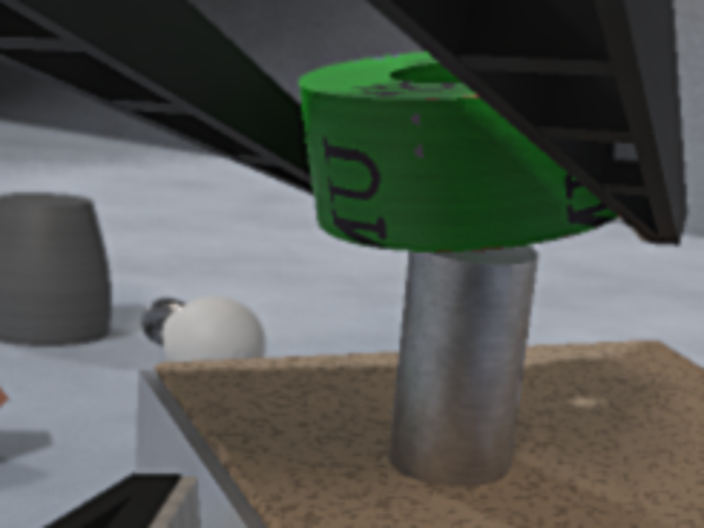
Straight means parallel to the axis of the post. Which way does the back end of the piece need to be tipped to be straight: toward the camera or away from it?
The back end needs to be tipped away from the camera.

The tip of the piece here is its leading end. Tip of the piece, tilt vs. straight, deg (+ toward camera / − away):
-2°

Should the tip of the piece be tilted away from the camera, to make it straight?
No

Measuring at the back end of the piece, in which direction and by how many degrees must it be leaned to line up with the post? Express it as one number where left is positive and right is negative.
-11°

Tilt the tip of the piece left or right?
Left

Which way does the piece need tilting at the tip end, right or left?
Left
